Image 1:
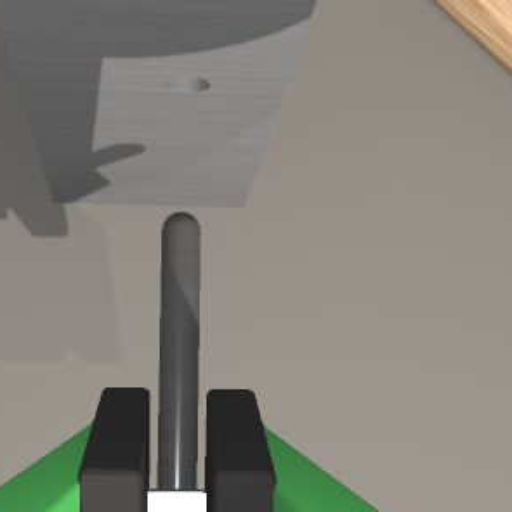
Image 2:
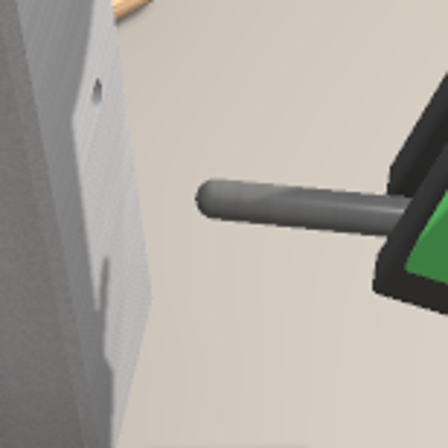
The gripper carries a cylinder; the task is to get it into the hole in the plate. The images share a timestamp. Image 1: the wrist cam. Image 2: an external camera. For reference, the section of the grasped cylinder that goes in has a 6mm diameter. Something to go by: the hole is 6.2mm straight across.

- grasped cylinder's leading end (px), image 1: (181, 212)
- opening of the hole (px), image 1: (187, 85)
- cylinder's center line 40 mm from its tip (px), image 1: (177, 474)
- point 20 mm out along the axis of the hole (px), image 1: (184, 229)
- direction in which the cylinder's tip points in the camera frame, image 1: [0.02, -1.00, 0.07]
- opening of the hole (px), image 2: (96, 101)
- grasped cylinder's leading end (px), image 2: (196, 197)
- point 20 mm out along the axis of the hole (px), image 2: (238, 114)
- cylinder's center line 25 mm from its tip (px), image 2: (369, 214)
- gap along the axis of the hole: 12.9 mm
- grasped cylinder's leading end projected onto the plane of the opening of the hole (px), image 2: (109, 188)
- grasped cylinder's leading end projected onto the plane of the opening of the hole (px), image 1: (182, 130)
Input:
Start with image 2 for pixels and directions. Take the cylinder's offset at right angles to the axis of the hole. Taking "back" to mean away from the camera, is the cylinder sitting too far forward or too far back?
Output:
too far back
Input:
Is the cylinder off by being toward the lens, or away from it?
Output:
Away from the lens, 14.8 mm.
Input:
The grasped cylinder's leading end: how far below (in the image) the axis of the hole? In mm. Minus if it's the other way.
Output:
+12.2
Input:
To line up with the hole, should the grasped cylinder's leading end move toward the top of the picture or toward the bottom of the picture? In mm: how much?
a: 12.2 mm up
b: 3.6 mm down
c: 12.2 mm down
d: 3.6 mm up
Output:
a
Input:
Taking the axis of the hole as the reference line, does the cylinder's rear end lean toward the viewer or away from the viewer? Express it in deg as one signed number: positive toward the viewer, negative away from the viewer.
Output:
0
